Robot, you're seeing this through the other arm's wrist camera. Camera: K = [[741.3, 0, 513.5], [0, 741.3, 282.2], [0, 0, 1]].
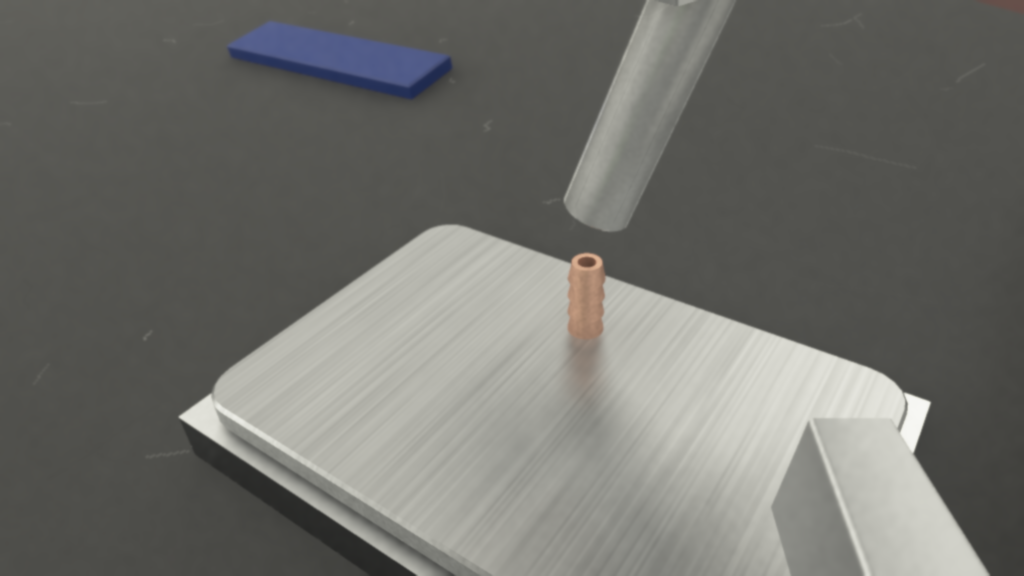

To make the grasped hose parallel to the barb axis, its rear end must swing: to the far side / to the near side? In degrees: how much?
Near side, 3°

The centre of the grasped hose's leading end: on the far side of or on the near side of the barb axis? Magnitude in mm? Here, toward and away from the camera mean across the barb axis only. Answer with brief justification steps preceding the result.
Leading end at [595, 212], barb at [587, 262]
Gap along the axis ≈ 8.7 mm
Pushed straight on, it lands at [593, 258]
Its miss has a component of 4.2 px to the far side
Scale that way ≈ 3.44 px/mm
Offset = 4.2 / 3.44 = 1.2 mm
Final answer: Far side, 1.2 mm

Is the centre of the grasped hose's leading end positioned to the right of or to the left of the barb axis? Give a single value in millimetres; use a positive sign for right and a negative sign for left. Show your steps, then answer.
Leading end at [595, 212], barb at [587, 262]
Gap along the axis ≈ 8.7 mm
Pushed straight on, it lands at [593, 258]
Its miss has a component of 6.8 px right
Scale that way ≈ 6.11 px/mm
Offset = 6.8 / 6.11 = 1.1 mm
Final answer: 1.1

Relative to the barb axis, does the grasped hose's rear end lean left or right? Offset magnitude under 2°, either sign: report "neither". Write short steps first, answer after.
Leading end at [595, 212]
30 mm back along its center line: [677, 30]
If it were straight, that would be at [601, 19]
The difference has a component of 77.4 px right
At about 7.49 px/mm, that's 77.4 / 7.49 = 10.3 mm
Its rear end leans asin(10.3 / 30) = 20° that way, so its leading end points left
Final answer: Right
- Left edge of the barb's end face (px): [571, 261]
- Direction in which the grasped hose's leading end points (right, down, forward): [-0.31, 0.77, 0.55]
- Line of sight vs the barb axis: 55°
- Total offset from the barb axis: 1.6 mm
